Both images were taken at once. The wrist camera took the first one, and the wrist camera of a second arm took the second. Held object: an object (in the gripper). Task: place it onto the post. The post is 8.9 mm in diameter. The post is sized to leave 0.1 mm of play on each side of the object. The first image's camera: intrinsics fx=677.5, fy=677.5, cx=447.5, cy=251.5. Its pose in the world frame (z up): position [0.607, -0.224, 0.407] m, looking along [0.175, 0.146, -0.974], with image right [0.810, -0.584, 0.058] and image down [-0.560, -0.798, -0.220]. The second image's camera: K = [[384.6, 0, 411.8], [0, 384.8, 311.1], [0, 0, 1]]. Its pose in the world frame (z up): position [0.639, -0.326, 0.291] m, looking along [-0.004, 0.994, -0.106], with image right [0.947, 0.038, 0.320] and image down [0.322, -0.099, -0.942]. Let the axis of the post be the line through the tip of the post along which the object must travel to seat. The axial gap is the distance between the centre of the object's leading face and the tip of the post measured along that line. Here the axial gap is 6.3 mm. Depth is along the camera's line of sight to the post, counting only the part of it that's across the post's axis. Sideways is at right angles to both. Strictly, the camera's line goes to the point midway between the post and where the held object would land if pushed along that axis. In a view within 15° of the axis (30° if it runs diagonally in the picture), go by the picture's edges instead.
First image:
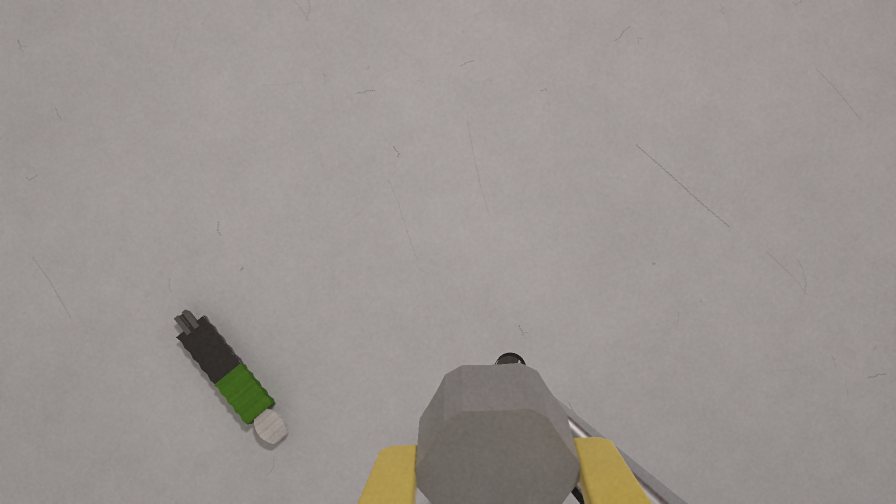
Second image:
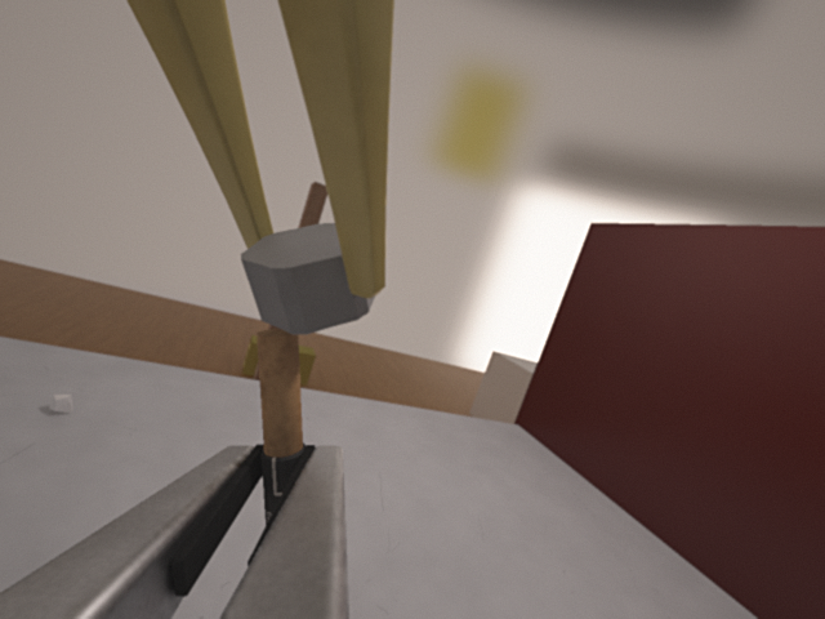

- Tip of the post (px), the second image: (277, 332)
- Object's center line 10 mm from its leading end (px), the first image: (495, 456)
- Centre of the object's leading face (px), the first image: (492, 422)
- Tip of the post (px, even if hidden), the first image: (472, 458)
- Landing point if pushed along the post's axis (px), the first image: (496, 414)
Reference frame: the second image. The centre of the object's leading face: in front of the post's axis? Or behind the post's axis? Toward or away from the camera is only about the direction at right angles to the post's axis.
Behind
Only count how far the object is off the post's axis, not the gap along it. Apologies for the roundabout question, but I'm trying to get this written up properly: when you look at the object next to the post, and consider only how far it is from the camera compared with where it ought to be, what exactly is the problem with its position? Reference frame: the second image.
It's too far from the camera
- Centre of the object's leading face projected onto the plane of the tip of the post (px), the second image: (322, 329)
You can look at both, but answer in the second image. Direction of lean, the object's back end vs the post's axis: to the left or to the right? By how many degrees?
11.0 degrees left
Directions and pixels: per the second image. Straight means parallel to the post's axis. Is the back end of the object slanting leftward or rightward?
It slants leftward.
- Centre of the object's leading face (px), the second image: (321, 302)
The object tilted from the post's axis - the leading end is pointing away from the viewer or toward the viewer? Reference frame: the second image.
Away
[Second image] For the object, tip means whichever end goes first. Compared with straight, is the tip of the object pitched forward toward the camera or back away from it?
The tip is pitched back away from the camera.
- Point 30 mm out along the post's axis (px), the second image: (270, 196)
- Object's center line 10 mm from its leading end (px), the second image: (312, 263)
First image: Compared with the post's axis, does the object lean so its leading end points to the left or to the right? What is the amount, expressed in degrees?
15.3 degrees left
